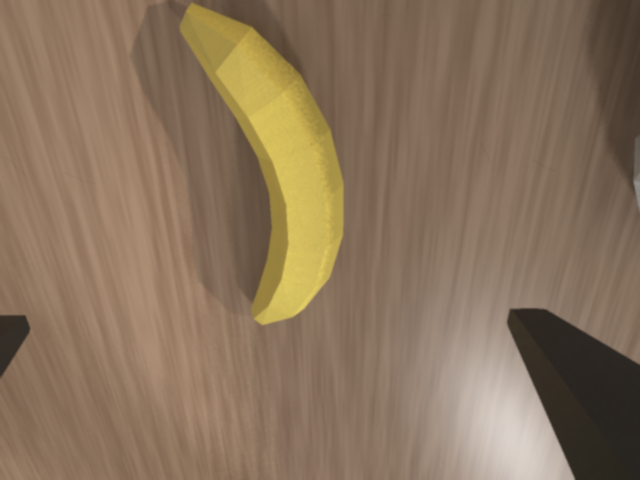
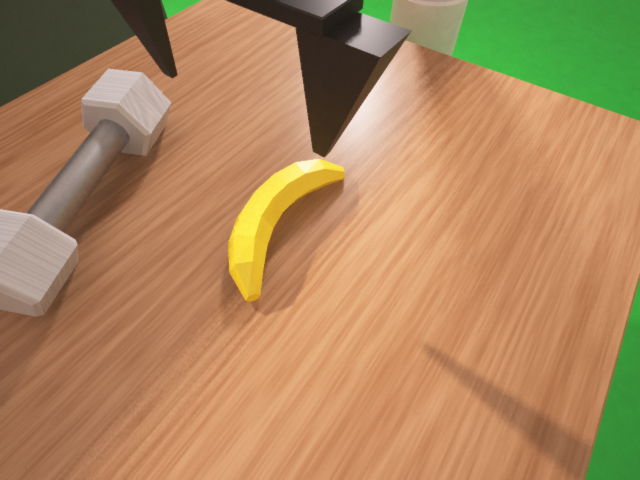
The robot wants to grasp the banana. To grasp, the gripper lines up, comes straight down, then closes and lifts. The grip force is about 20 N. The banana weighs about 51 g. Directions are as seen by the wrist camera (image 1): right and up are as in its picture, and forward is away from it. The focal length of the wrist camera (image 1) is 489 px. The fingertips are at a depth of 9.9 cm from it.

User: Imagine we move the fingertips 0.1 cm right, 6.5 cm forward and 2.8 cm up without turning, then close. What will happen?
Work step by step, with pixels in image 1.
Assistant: Open fingertips: [145, 204] and [435, 201]
Their height above the table: 3.2 cm
Way in: clear.
Between the pads: nothing. They close 0.8 cm short of it.
Answer: The fingers miss it, and close on air.

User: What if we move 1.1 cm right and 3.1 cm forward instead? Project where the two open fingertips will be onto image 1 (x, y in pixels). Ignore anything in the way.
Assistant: [139, 302] and [504, 297]

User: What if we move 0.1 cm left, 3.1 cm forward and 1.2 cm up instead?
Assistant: [94, 257] and [458, 253]

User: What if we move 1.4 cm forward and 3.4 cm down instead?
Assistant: [64, 461] and [484, 454]
